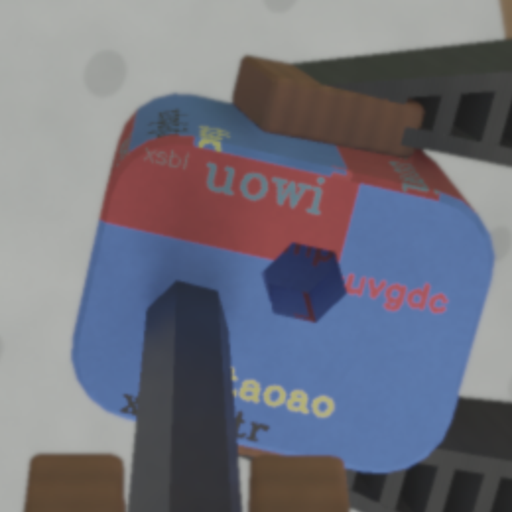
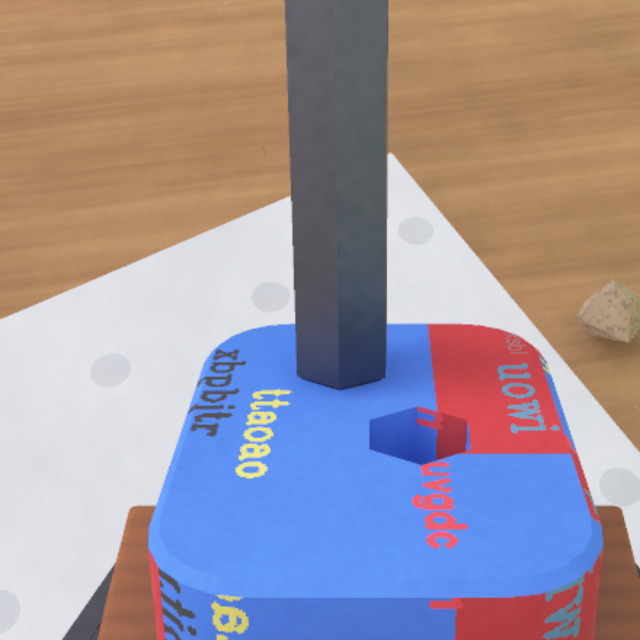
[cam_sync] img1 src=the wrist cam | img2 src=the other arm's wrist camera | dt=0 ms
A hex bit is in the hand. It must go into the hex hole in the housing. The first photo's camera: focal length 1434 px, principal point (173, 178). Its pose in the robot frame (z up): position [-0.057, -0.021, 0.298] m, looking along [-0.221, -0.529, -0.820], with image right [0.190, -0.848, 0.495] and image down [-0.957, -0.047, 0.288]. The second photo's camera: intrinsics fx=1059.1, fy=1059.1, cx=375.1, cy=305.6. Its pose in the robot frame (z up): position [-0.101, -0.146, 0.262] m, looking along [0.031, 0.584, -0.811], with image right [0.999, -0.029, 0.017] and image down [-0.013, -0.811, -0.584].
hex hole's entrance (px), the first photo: (304, 282)
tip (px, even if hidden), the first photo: (187, 317)
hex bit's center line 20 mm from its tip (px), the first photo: (187, 391)
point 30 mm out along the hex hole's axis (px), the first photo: (333, 394)
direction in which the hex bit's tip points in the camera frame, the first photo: [0.01, -0.22, 0.97]
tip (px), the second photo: (342, 370)
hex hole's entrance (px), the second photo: (419, 434)
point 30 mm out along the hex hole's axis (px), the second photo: (427, 31)
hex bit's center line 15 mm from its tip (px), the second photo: (340, 201)
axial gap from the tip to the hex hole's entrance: 0 mm
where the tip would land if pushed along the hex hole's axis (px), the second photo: (342, 372)
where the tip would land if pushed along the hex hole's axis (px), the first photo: (187, 317)

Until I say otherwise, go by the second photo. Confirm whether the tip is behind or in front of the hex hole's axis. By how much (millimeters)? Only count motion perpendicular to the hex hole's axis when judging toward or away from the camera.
10 mm behind

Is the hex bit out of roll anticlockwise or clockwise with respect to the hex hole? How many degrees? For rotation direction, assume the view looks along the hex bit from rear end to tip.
2 degrees clockwise
